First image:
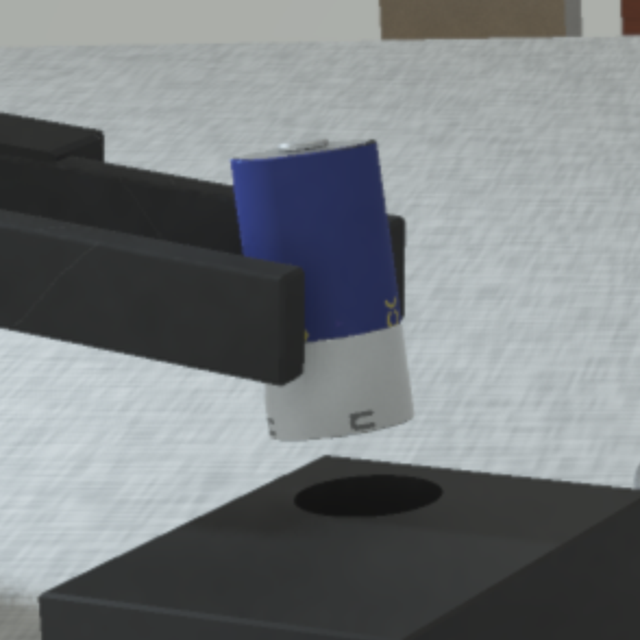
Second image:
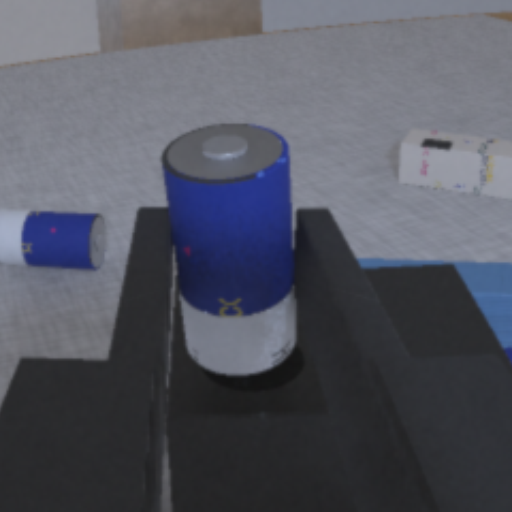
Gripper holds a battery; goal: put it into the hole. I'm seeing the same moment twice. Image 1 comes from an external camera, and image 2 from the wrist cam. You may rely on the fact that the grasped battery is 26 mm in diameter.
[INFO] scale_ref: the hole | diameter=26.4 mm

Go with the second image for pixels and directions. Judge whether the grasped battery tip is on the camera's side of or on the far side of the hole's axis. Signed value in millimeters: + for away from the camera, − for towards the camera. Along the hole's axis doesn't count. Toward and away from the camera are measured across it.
-6.7

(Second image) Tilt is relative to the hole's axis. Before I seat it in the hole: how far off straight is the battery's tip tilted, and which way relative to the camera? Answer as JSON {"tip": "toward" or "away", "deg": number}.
{"tip": "away", "deg": 8}

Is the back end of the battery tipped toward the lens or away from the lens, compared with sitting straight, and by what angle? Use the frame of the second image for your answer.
Toward the lens, 8°

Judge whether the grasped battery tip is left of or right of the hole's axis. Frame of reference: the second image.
Left

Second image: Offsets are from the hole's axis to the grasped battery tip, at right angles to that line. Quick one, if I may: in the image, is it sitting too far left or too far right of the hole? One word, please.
left

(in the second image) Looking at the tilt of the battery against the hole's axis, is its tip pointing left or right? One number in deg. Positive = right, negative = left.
3

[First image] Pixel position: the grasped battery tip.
(342, 427)

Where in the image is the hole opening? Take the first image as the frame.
(368, 495)

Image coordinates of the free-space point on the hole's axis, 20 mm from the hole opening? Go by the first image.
(362, 386)

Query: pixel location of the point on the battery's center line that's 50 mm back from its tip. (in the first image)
(303, 148)

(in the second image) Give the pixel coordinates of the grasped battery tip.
(241, 337)

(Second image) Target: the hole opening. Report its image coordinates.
(252, 359)

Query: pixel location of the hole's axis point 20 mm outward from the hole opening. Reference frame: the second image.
(252, 291)

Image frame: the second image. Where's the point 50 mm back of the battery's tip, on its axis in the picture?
(224, 150)

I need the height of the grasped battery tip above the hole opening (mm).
11.1 mm

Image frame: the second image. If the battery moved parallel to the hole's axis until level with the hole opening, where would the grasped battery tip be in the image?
(241, 375)

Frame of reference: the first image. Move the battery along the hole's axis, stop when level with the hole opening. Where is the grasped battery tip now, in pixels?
(345, 487)

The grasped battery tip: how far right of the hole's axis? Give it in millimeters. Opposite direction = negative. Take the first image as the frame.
-3.9

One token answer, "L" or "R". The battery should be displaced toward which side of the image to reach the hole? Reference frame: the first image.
R
